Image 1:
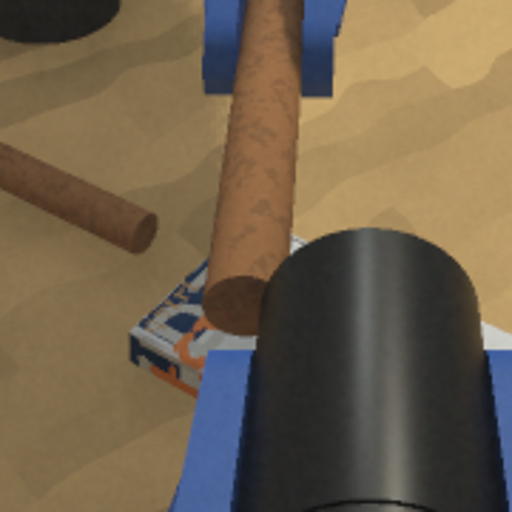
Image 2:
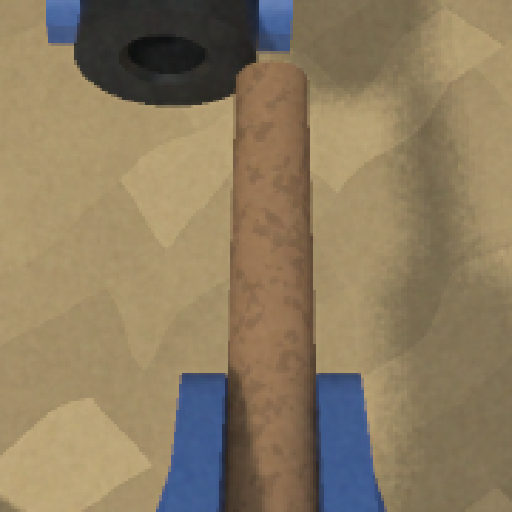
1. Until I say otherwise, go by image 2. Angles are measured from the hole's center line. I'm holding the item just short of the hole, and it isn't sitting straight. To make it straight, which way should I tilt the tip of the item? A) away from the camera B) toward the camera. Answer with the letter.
B
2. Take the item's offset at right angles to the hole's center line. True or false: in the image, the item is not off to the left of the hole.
True
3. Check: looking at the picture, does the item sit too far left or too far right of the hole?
Too far right
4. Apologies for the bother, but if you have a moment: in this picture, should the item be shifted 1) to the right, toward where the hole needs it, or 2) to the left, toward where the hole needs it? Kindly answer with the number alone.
2
